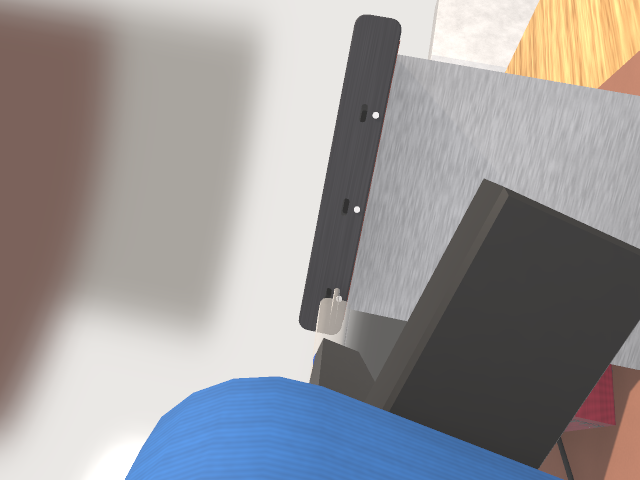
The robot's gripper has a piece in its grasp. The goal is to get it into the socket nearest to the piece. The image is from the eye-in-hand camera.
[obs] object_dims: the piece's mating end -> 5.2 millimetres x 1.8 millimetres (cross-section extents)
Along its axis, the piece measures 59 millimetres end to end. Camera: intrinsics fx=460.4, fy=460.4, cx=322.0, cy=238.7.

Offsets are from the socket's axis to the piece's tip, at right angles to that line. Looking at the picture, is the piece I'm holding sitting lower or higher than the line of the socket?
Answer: higher
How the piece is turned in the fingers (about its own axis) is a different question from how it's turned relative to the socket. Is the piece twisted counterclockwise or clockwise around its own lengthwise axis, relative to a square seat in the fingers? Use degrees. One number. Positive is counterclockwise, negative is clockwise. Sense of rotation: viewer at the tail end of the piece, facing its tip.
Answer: 14
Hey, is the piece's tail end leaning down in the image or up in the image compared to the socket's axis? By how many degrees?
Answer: 15° down
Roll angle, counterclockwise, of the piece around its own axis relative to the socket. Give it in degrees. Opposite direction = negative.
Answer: 1
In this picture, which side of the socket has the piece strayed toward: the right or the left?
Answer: It has strayed toward the right.
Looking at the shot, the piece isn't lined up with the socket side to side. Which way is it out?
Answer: Right
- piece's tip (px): (336, 295)
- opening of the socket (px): (327, 296)
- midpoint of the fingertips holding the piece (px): (322, 380)
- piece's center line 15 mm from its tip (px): (333, 319)
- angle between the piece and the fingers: 8°
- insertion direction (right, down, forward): [0.09, -0.12, 0.99]
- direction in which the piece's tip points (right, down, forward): [0.09, -0.36, 0.93]
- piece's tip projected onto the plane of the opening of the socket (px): (336, 294)
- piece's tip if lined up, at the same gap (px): (327, 297)
